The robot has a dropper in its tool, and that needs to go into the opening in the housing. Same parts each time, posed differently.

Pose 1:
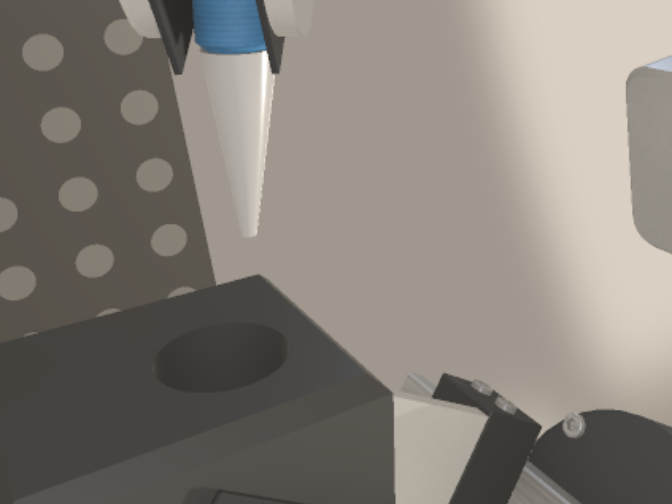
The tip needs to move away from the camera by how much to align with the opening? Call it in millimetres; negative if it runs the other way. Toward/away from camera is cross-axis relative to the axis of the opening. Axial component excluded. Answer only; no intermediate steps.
5
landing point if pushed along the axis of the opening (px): [255, 370]
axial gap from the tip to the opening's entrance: 17 mm

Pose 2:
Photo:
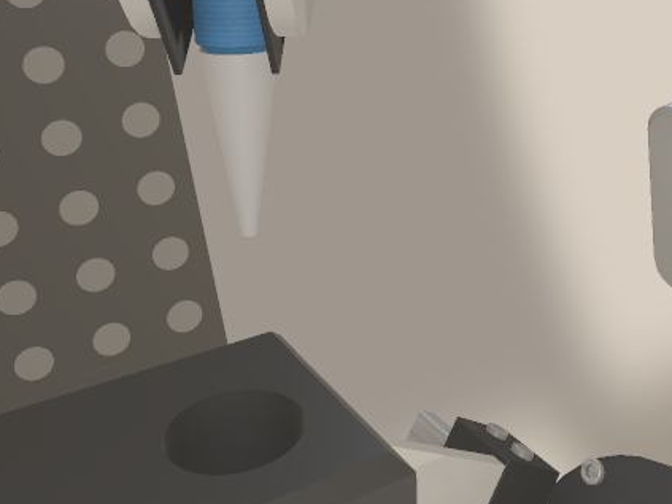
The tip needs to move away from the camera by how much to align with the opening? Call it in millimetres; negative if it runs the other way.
-2
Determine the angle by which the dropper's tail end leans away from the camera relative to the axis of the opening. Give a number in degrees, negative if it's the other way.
0
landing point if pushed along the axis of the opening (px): [257, 413]
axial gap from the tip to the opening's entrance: 23 mm

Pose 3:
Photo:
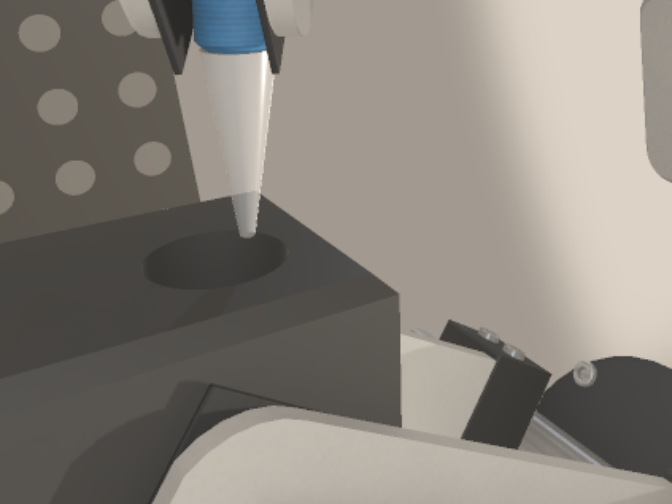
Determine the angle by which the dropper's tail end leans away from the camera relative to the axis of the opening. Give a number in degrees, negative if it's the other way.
0
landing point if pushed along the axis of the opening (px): [248, 254]
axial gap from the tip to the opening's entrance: 2 mm

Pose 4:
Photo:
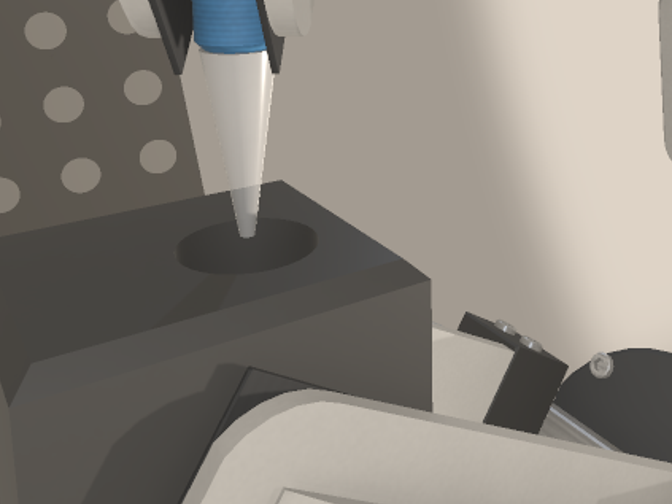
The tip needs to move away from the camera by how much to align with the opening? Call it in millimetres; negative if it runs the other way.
0
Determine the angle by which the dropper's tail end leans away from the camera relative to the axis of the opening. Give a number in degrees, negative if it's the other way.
0
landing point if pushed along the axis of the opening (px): [247, 244]
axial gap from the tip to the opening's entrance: 1 mm

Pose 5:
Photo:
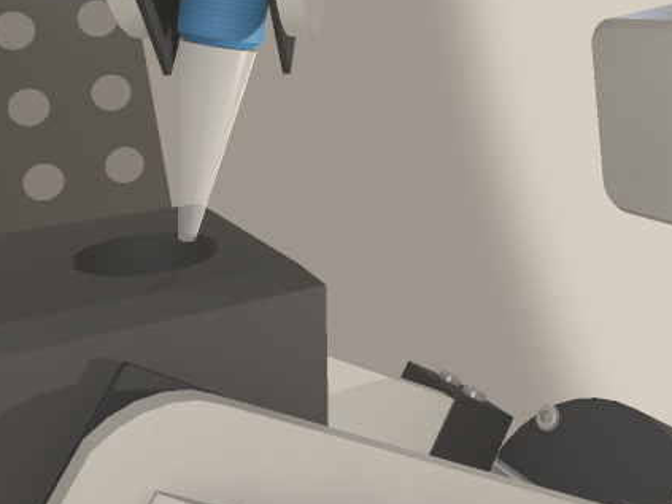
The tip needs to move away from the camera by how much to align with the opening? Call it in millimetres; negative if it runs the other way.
5
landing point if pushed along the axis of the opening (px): [187, 262]
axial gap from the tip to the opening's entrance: 3 mm
